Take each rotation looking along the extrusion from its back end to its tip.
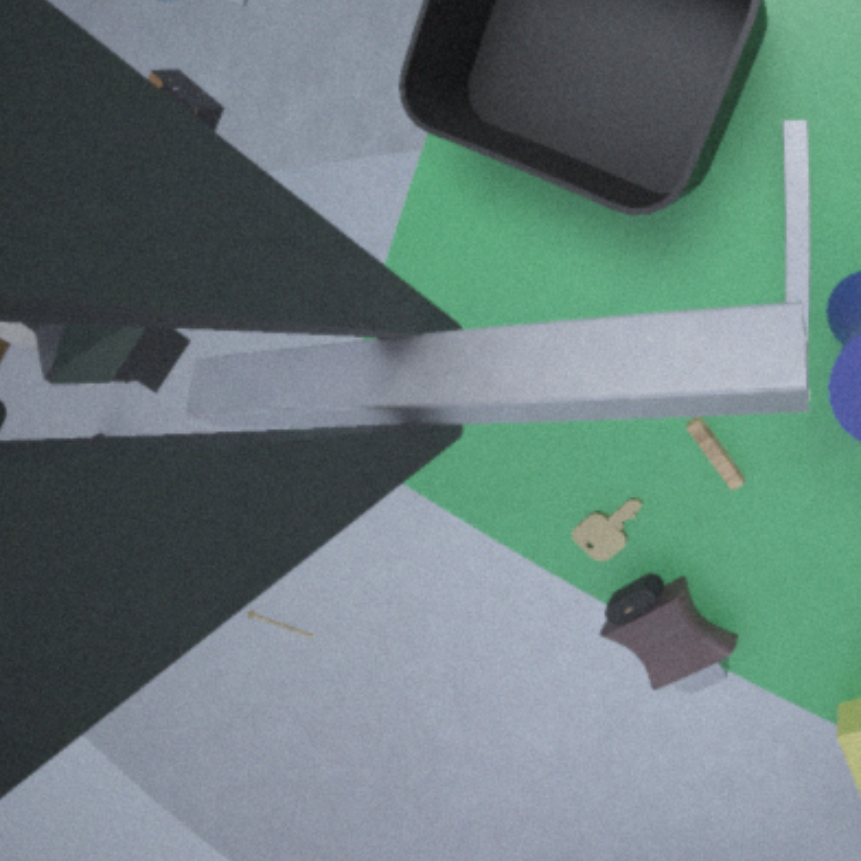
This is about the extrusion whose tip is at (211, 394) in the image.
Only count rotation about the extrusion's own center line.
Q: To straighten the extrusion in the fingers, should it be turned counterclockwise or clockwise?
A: Counterclockwise
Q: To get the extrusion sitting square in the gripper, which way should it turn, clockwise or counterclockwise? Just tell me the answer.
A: Counterclockwise
